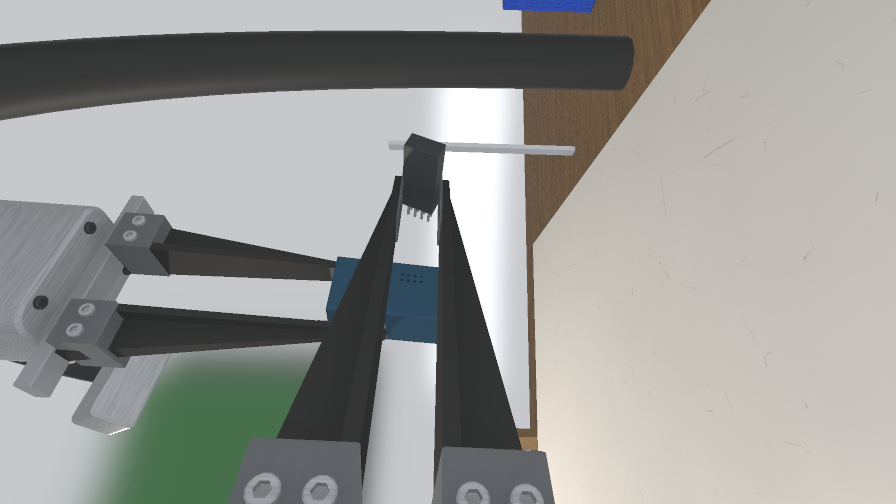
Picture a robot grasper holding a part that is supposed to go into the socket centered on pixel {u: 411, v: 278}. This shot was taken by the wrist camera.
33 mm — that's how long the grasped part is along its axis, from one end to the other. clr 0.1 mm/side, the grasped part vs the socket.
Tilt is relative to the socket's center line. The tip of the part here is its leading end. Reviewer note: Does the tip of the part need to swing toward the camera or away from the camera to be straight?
The tip needs to swing 2° toward the camera.

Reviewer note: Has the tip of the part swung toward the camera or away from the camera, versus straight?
The tip has swung 2° away from the camera.

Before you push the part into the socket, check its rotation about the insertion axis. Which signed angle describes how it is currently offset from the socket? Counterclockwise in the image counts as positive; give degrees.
-19°

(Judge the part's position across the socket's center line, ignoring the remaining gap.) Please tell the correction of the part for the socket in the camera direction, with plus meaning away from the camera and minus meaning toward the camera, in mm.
-9.7 mm

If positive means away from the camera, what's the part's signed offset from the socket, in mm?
+9.7 mm

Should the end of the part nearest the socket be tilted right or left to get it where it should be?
left

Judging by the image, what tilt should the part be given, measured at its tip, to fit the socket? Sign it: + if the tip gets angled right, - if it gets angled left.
-2°

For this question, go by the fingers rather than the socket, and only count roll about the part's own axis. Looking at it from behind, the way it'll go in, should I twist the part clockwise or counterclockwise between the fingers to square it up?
counterclockwise
